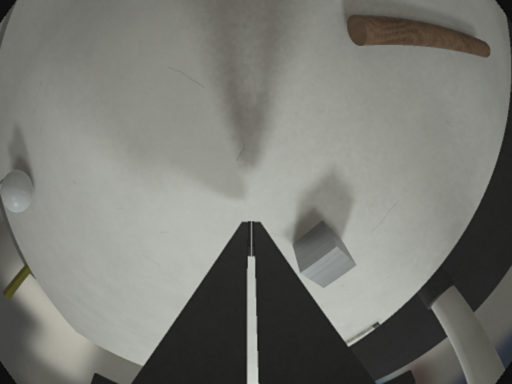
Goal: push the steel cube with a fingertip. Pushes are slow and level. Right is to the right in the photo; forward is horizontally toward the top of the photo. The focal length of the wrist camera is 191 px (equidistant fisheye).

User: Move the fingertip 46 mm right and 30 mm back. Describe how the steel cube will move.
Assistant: It slides along with almost no turn.
